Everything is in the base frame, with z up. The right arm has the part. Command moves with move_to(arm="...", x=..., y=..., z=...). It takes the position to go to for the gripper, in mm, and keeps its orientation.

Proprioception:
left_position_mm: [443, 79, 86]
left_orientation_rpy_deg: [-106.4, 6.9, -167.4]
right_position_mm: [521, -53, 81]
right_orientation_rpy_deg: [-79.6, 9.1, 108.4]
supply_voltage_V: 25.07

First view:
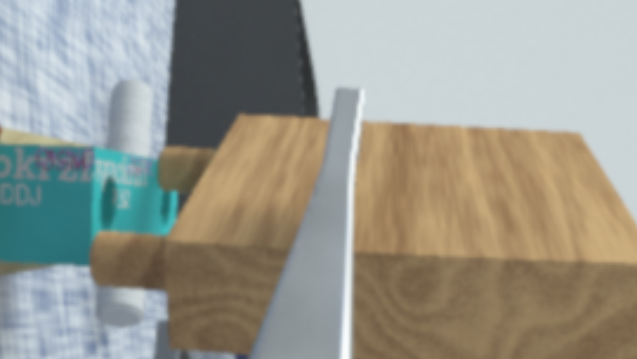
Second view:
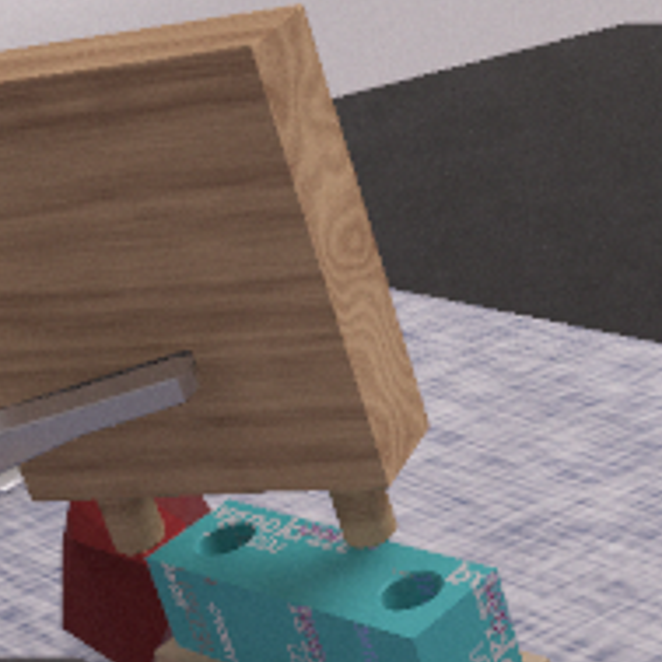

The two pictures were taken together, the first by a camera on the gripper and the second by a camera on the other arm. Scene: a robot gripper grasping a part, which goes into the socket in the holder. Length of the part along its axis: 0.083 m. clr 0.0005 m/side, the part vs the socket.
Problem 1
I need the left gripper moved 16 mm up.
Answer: move_to(arm="left", x=443, y=79, z=102)
